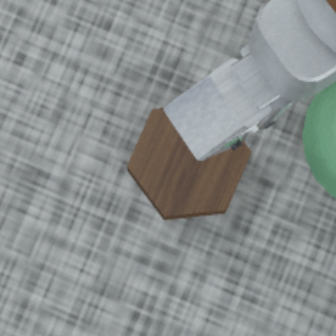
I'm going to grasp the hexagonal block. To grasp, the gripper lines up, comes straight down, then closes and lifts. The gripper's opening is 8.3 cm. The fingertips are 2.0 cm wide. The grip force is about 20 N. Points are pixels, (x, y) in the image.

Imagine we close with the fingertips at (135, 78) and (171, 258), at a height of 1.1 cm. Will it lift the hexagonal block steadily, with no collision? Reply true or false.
true
